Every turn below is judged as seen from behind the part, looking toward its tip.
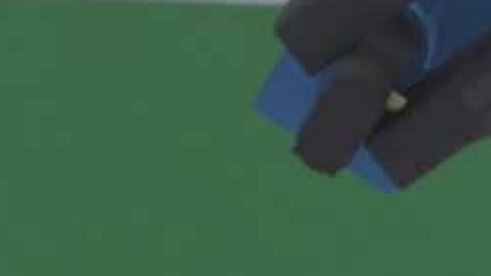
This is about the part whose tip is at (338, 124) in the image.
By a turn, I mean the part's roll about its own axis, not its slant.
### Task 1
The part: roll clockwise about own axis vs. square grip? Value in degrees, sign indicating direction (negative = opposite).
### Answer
21

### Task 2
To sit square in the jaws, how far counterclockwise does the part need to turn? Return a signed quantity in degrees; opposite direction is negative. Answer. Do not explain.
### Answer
21
